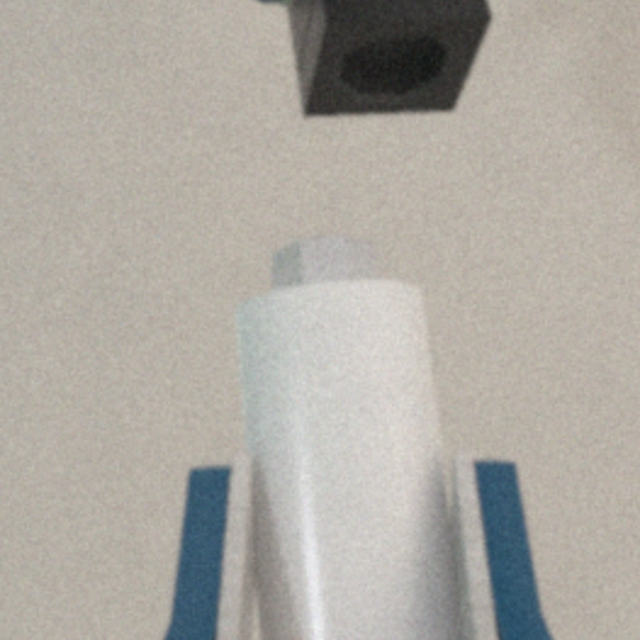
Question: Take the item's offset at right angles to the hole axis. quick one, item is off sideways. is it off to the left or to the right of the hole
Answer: to the left
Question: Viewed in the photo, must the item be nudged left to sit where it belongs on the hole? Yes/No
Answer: No
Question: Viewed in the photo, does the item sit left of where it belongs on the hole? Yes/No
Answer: Yes
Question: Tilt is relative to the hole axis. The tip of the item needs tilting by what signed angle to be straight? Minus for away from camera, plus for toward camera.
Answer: -4°
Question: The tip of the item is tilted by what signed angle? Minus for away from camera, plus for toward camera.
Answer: +4°
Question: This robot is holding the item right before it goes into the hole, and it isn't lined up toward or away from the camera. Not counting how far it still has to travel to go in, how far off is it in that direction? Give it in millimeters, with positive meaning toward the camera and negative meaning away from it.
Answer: +3.7 mm
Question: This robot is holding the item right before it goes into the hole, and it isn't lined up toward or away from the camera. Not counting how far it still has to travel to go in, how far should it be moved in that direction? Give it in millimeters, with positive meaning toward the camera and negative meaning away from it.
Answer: -3.7 mm
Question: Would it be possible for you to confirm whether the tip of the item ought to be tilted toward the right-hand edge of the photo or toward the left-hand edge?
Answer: It ought to be tilted toward the left-hand edge.
